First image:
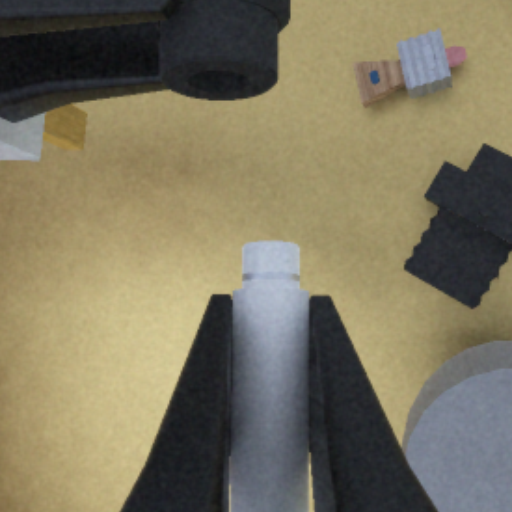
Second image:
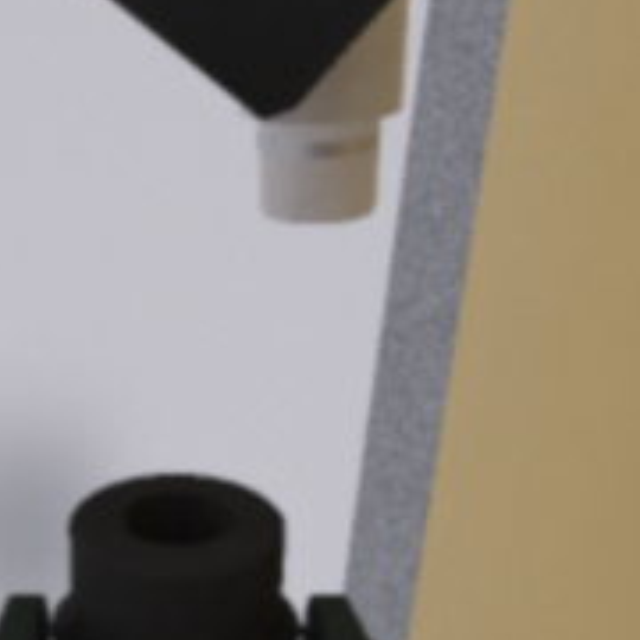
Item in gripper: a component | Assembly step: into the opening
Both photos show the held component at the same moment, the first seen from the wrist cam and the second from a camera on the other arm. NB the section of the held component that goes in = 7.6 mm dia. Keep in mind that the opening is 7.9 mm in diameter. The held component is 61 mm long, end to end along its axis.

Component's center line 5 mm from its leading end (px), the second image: (318, 127)
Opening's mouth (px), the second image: (177, 518)
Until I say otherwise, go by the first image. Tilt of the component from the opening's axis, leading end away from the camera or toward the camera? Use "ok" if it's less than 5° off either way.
ok
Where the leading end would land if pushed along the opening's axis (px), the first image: (272, 100)
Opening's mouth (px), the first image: (218, 82)
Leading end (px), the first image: (270, 245)
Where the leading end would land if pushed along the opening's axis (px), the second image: (297, 488)
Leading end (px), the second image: (316, 209)
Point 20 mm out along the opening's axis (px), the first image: (216, 239)
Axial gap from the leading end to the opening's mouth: 20 mm
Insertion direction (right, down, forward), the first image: [0.01, -1.00, 0.06]
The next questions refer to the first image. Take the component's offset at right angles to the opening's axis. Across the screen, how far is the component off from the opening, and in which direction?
7 mm to the right
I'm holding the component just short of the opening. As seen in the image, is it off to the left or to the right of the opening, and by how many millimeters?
To the right, 7 mm
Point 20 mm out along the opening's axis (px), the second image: (182, 226)
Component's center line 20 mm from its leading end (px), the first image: (269, 396)
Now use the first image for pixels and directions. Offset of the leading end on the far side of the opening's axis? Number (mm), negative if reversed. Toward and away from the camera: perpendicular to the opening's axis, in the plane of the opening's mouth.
7
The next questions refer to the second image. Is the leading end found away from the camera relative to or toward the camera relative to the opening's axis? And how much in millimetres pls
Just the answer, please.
5 mm away
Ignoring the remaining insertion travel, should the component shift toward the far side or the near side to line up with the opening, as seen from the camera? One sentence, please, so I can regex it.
It should shift toward the near side.
